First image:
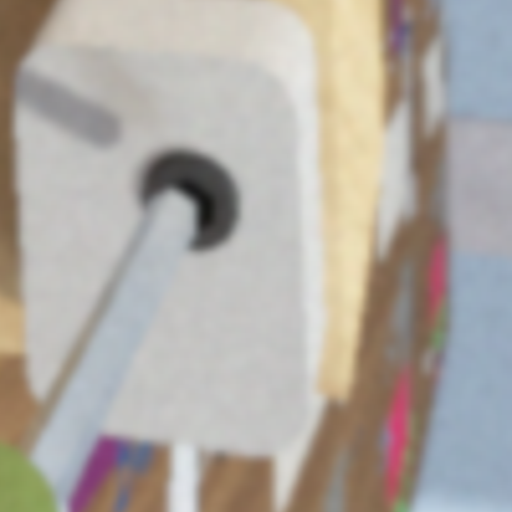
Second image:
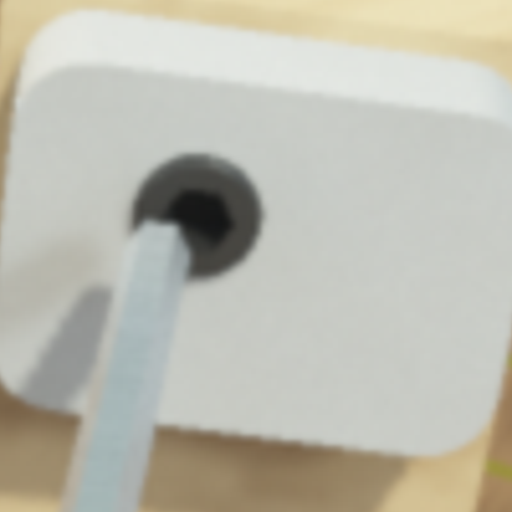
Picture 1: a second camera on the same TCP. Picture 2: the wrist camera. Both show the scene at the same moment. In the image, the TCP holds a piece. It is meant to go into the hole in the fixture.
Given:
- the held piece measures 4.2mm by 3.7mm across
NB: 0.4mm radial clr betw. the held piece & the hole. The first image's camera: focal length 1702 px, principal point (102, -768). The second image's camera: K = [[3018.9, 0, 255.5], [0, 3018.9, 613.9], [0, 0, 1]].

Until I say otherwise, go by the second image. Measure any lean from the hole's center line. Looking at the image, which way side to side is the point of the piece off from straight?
Right

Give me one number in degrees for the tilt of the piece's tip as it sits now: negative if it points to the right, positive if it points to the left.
-5°

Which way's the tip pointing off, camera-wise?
Toward the camera.

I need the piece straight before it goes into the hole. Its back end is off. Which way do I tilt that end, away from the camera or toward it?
Toward the camera.

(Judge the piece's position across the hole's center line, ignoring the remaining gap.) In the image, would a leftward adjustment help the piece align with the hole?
No
